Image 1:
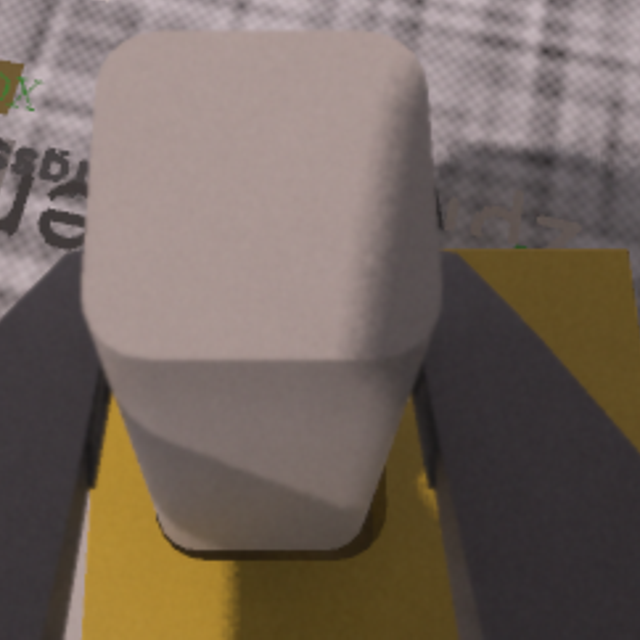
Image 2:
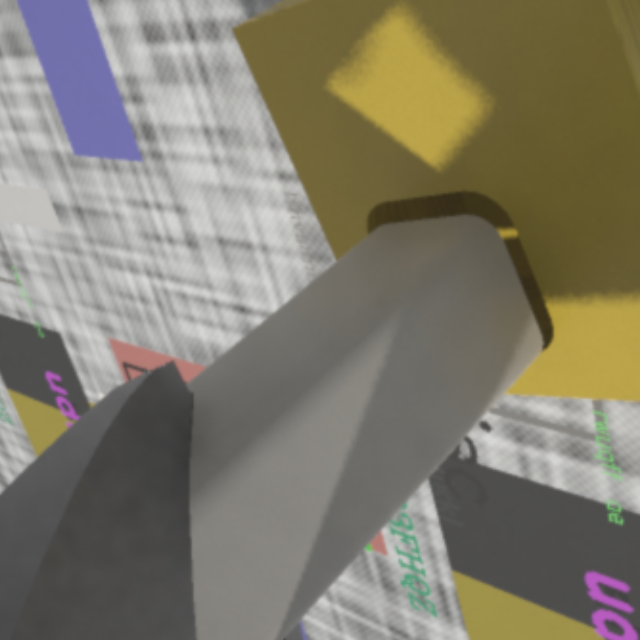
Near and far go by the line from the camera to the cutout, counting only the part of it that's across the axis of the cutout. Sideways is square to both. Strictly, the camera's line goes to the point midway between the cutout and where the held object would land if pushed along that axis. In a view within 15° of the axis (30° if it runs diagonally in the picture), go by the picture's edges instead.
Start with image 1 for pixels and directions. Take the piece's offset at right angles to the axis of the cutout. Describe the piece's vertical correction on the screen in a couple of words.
Move it up
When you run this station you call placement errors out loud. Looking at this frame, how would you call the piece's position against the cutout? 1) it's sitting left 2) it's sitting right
1
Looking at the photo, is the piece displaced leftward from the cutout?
Yes
